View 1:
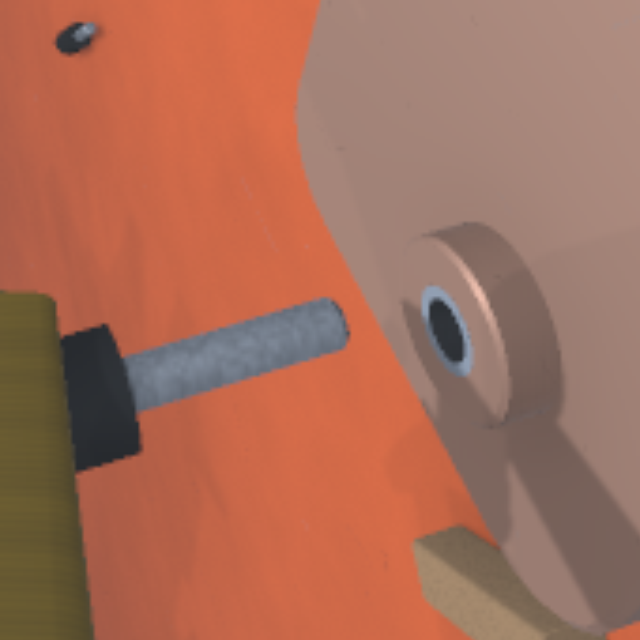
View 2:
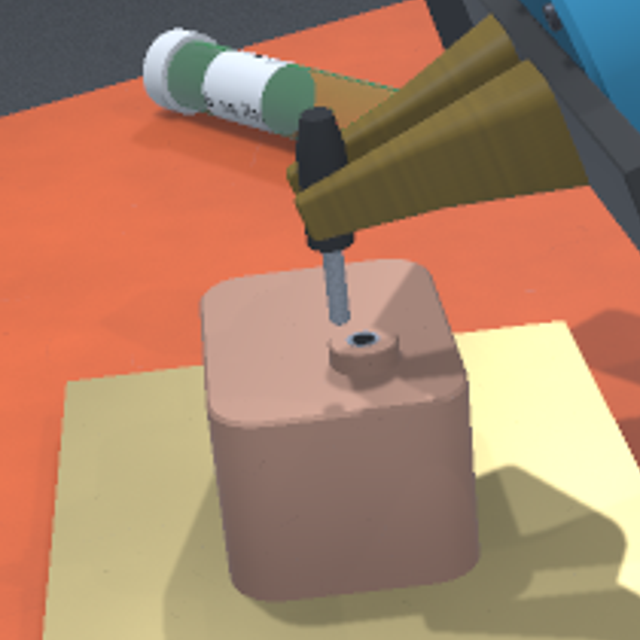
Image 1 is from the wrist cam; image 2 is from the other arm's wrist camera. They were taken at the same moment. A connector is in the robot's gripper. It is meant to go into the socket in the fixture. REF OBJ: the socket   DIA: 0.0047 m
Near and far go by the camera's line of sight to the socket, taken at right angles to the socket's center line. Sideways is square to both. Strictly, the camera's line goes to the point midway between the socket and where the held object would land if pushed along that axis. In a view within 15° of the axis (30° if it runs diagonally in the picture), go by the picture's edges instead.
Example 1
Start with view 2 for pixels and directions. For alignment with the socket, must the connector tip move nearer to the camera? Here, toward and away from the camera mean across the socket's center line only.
no
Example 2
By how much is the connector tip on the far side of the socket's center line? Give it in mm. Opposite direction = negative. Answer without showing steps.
-3.4
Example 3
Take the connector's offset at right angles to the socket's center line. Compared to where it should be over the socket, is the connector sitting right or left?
left
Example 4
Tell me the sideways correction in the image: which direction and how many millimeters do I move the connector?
Right, 4.1 mm
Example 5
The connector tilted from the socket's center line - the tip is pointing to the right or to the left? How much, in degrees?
0.7 degrees right
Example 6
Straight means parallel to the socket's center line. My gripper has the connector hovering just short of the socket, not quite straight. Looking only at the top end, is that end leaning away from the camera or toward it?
Toward the camera.
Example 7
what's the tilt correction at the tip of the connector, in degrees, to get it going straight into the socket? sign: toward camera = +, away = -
+5.2°
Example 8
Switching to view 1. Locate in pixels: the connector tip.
(341, 320)
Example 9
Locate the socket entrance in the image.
(446, 330)
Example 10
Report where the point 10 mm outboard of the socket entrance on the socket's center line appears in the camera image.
(326, 364)
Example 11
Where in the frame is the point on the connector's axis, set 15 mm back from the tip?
(160, 375)
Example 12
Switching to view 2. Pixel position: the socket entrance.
(363, 339)
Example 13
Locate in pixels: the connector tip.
(340, 321)
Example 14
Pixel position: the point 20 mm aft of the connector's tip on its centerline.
(330, 231)
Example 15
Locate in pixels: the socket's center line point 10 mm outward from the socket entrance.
(358, 293)
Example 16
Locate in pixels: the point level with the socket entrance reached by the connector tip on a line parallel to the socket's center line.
(343, 349)
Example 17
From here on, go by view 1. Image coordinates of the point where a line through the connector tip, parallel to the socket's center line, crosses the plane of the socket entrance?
(408, 301)
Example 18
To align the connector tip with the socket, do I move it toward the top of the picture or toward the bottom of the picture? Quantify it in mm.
2.7 mm down
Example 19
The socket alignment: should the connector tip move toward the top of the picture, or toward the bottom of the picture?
down
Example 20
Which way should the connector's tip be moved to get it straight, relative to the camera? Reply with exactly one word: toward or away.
away
